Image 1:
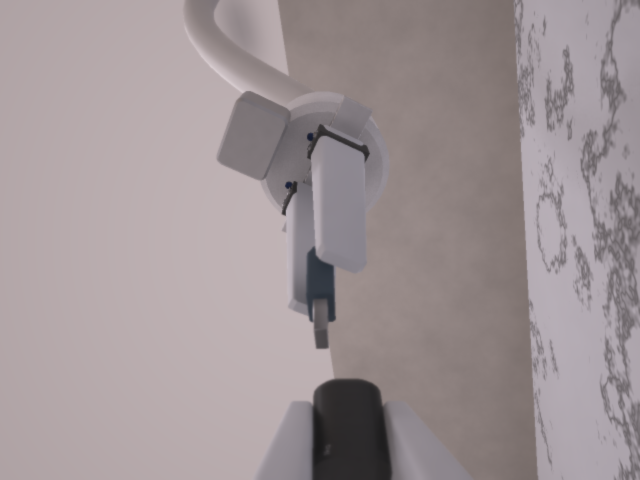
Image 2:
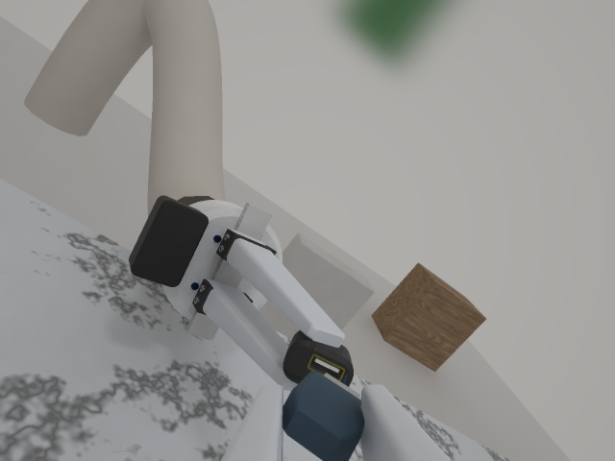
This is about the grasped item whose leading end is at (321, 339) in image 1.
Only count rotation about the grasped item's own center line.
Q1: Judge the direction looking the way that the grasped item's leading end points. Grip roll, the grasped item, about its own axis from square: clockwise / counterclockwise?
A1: clockwise
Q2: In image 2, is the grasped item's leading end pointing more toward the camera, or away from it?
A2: away
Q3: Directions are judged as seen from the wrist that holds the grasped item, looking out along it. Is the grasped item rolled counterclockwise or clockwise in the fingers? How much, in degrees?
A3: 29.0° clockwise
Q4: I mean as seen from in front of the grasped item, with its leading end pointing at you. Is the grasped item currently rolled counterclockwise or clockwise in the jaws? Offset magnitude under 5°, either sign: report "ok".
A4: counterclockwise
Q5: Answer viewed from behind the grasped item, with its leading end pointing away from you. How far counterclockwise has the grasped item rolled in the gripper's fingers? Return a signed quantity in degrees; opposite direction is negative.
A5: -29.0
